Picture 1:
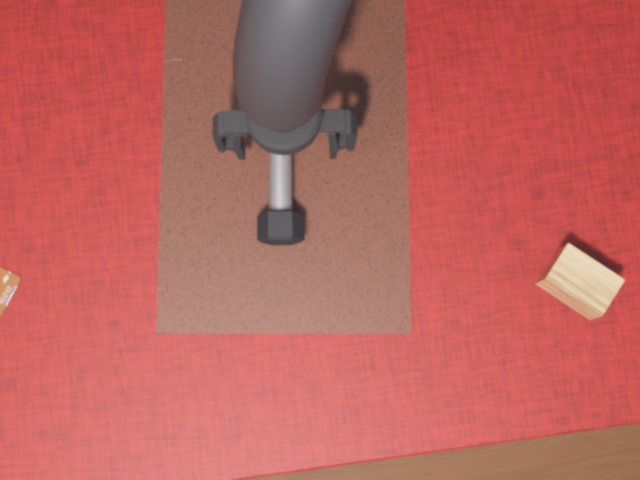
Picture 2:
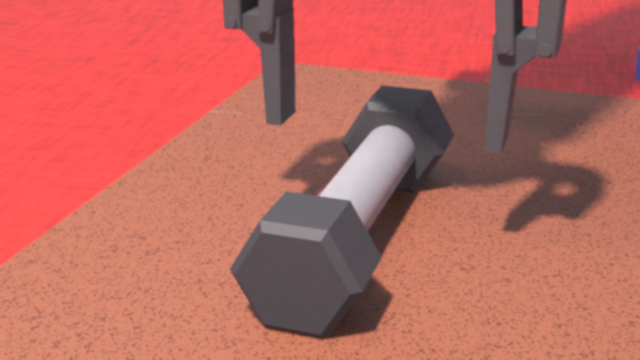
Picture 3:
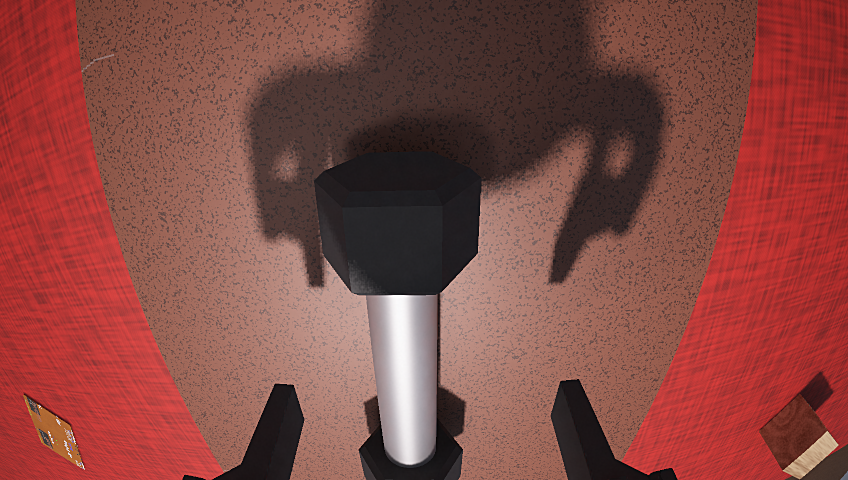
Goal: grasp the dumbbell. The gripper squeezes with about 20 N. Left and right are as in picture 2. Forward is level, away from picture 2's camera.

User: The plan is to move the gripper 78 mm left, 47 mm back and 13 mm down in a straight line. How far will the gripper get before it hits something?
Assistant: About 67 mm
